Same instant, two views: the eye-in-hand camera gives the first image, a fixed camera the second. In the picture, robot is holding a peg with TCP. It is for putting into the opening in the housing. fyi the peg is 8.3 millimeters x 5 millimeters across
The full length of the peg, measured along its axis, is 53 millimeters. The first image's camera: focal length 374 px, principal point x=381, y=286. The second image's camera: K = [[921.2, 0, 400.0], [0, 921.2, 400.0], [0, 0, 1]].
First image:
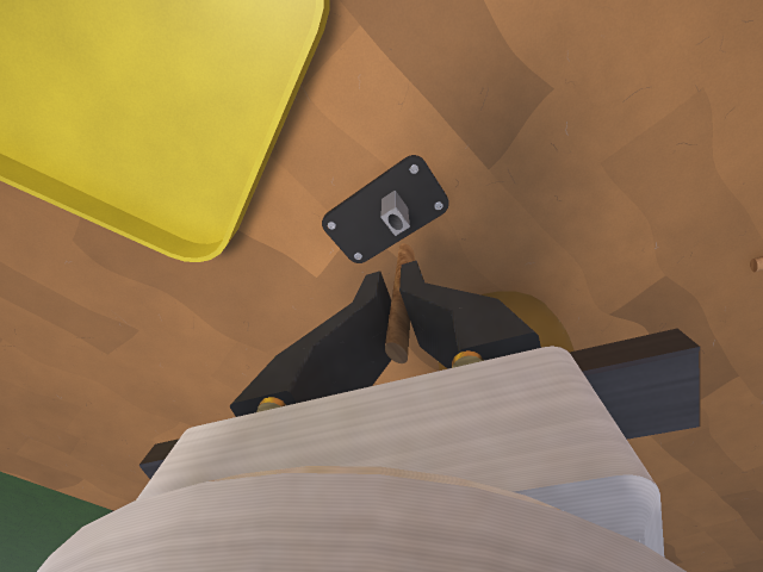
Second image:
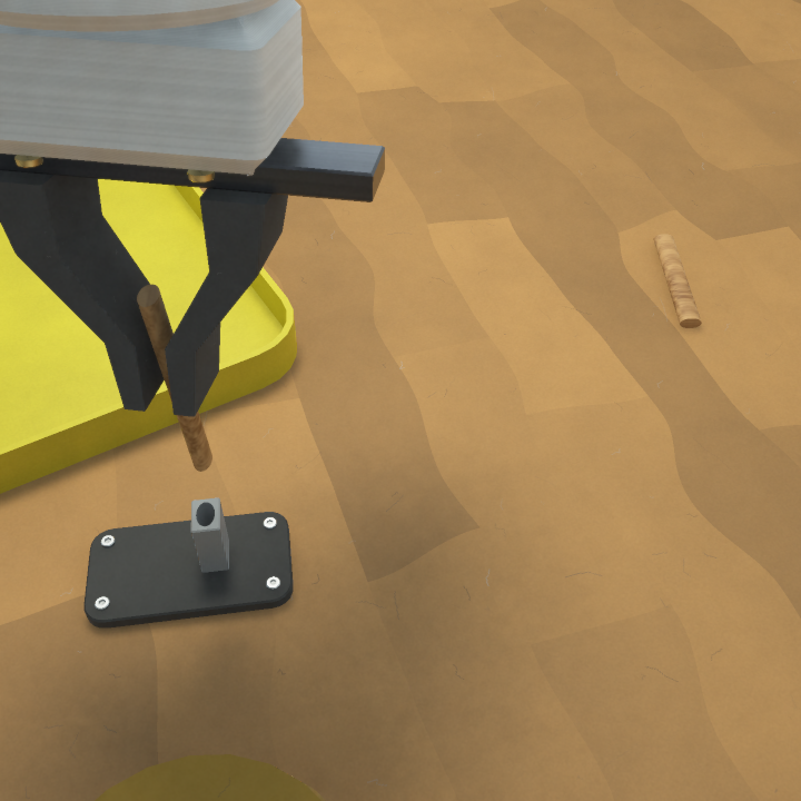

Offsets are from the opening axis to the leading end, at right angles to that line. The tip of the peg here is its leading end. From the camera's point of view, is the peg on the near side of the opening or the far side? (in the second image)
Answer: The near side.
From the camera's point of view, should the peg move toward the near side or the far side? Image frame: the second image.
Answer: Toward the far side.
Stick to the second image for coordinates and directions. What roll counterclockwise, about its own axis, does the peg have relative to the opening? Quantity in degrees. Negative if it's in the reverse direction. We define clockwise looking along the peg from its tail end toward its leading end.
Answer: -3
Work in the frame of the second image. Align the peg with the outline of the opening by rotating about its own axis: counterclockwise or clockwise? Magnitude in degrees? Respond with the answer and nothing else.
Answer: 3 degrees counterclockwise
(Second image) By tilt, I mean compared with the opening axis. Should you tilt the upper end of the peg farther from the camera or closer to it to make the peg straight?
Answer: closer
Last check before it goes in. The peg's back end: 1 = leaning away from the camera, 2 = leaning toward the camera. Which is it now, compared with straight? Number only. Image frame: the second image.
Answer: 1
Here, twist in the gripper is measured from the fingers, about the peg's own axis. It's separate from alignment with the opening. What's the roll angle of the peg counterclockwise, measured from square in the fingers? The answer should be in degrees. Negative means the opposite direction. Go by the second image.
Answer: 13
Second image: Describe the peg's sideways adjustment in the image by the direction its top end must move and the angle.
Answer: Right, 4°
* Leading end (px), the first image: x=407, y=252
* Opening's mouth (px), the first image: x=395, y=222
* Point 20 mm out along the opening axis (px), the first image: x=396, y=244
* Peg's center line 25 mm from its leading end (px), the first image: x=403, y=290
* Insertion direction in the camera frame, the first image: [0.01, -0.57, 0.82]
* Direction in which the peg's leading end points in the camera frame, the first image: [0.11, -0.57, 0.82]
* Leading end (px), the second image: x=202, y=459
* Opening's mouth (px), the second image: x=205, y=514
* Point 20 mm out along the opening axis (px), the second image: x=194, y=468
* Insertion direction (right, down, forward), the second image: [-0.01, 0.69, 0.72]
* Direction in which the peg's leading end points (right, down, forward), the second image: [0.08, 0.72, 0.69]
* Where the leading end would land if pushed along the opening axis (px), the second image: x=216, y=519
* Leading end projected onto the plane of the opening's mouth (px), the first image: x=404, y=222
